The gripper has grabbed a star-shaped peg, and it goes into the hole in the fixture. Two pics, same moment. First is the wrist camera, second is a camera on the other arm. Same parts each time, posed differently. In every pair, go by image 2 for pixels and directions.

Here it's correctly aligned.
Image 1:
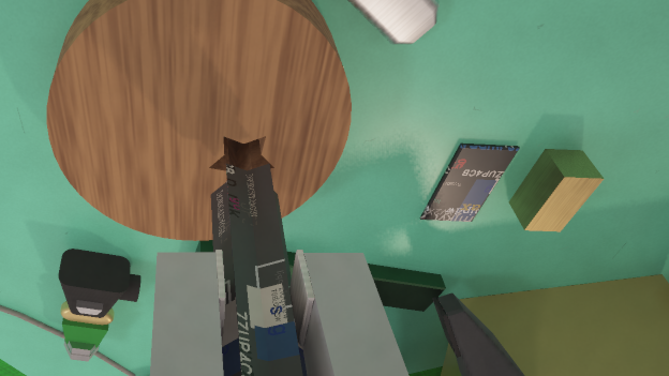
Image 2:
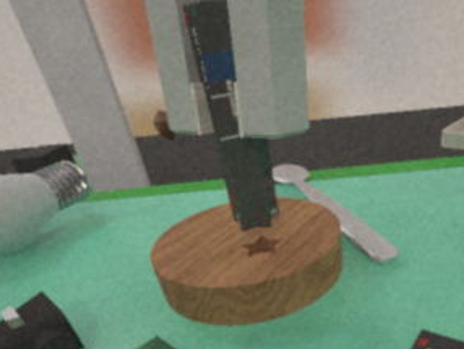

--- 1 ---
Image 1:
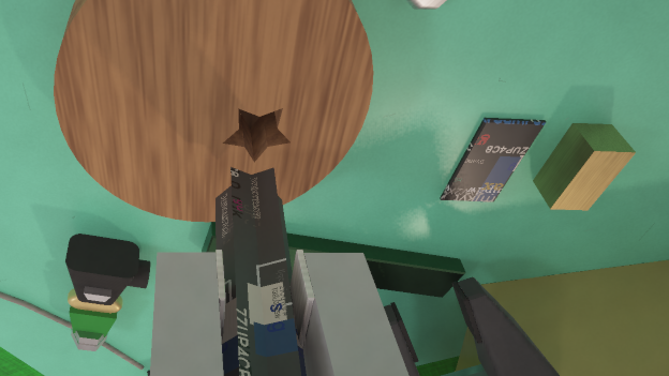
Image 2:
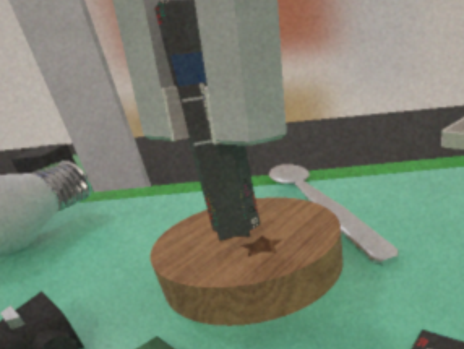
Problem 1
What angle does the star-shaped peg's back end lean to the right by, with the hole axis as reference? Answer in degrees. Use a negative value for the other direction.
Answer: 0

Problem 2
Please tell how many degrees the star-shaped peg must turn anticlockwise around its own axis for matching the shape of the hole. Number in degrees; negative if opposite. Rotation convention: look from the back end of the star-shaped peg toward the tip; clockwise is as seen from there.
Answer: 0

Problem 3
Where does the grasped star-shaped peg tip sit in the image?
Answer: [236, 232]

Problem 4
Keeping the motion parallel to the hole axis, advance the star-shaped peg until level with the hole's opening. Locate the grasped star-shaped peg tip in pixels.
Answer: [242, 256]

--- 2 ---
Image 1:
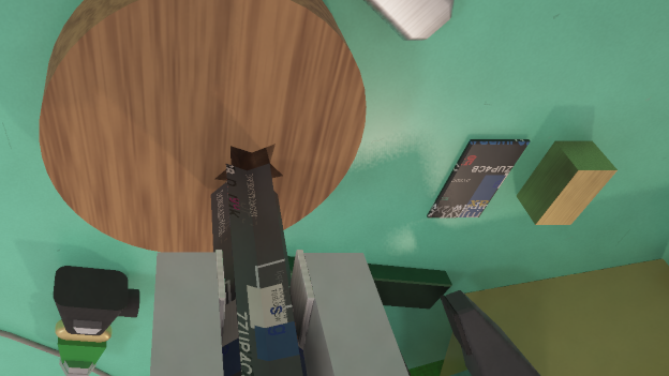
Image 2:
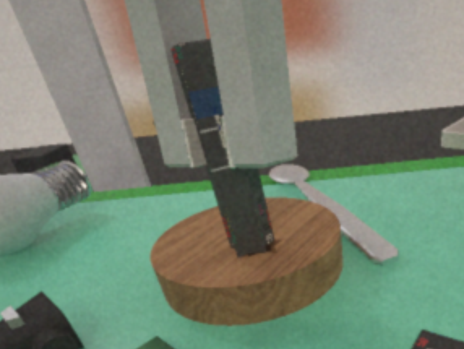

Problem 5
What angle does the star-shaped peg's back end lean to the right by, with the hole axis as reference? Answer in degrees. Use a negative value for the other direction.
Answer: -2

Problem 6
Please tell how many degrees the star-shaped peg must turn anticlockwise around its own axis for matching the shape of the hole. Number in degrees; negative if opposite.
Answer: 0

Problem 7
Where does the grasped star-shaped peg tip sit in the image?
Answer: [252, 248]

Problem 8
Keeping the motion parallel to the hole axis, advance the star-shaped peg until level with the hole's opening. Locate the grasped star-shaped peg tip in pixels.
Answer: [253, 250]

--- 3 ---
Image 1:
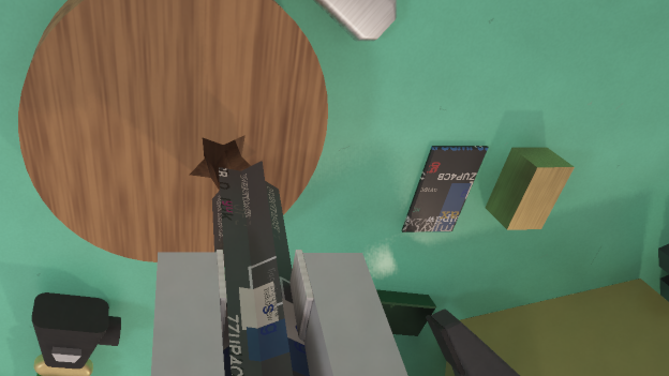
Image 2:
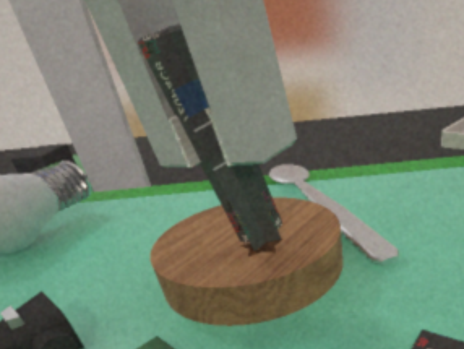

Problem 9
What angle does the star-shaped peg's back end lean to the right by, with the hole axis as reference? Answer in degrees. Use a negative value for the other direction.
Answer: -12

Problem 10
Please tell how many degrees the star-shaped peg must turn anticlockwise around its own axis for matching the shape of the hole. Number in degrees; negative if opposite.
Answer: -11

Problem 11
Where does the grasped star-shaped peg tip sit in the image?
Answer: [264, 237]

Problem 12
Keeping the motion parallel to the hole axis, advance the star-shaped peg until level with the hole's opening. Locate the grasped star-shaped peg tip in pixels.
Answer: [266, 251]

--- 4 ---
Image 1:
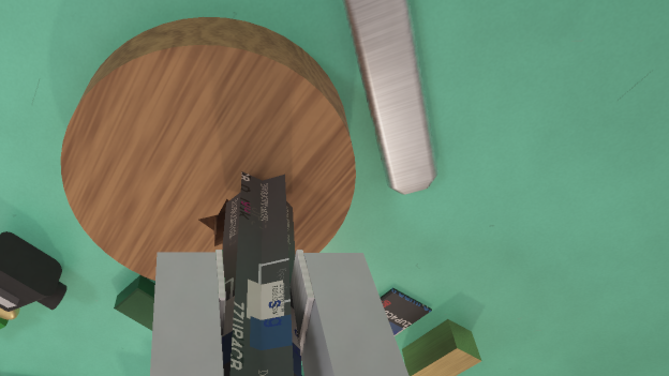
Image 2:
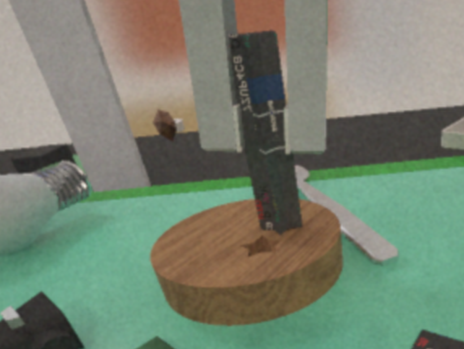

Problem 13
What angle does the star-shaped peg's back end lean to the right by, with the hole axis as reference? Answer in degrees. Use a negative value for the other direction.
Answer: 0

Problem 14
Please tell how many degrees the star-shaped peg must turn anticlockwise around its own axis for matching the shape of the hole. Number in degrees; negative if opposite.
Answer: -26

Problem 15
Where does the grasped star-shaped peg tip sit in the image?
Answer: [282, 226]

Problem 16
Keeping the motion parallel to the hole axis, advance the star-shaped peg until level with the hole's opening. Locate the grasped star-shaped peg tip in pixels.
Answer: [283, 230]

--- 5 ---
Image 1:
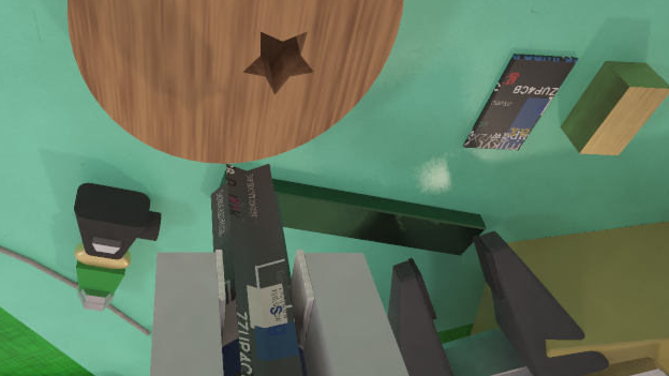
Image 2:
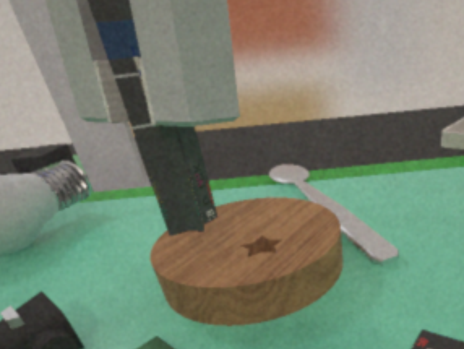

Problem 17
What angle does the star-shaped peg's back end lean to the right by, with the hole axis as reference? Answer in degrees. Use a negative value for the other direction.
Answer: 0

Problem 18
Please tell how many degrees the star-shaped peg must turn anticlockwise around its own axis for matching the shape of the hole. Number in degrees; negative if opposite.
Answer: 0

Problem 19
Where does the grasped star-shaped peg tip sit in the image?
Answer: [190, 225]

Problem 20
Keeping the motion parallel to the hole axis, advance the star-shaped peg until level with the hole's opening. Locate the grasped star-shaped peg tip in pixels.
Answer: [205, 273]
